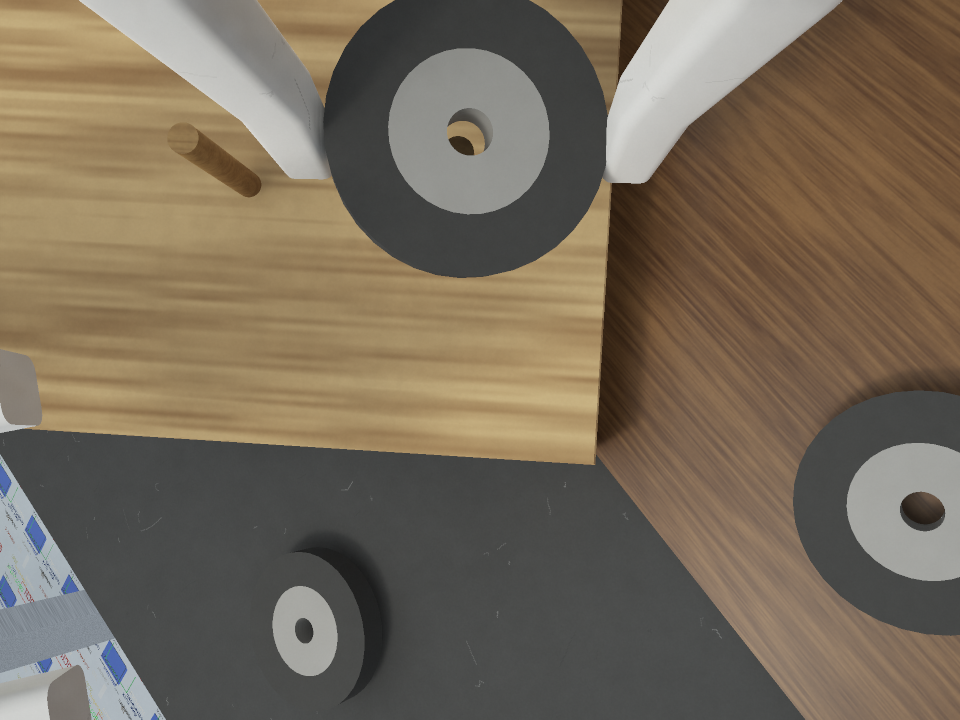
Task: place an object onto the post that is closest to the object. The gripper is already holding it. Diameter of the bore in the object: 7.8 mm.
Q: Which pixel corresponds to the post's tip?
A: (457, 152)
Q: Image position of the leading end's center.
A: (463, 143)
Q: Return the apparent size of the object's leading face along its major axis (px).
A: 276
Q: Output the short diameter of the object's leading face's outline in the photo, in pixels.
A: 263
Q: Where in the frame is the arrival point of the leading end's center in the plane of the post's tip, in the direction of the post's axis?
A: (464, 150)
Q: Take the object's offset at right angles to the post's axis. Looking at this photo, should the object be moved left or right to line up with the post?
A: It should be moved left.
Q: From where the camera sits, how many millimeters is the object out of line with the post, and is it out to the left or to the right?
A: 1.3 mm, to the right
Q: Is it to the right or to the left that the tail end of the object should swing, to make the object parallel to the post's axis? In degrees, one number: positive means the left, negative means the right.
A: 9
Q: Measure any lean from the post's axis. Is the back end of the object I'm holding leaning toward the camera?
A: Yes.
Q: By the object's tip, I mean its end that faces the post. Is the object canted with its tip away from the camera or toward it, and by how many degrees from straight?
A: Tip away from the camera, 7°
